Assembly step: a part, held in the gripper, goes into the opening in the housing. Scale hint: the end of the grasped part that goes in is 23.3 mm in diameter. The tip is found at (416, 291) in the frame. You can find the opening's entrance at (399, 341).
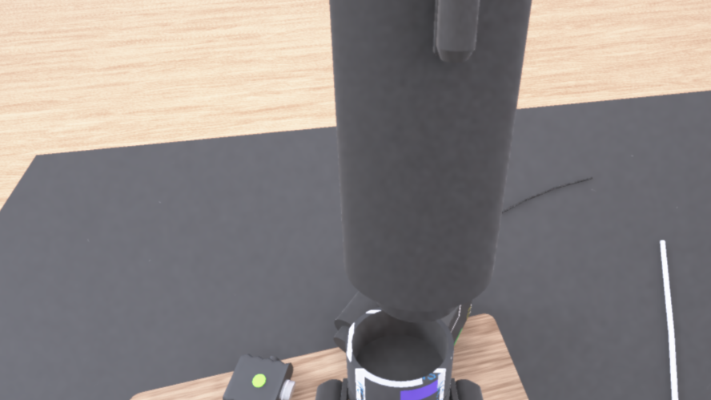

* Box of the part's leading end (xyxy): [374, 265, 459, 322]
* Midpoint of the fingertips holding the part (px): (438, 32)
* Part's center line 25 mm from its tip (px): (420, 208)
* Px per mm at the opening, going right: 3.9
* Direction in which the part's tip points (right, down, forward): [0.00, 0.87, 0.49]
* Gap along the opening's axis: 9.8 mm
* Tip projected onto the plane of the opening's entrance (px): (415, 320)
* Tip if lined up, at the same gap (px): (400, 312)

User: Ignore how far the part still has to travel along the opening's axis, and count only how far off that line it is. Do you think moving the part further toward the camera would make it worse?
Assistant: No

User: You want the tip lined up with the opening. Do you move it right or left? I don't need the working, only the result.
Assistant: Left

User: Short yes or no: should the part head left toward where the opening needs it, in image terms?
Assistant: Yes

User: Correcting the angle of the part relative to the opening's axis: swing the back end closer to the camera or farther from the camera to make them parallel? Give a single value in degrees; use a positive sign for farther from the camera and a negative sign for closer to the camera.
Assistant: 0

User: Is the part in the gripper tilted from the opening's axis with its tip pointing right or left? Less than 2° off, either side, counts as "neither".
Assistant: neither
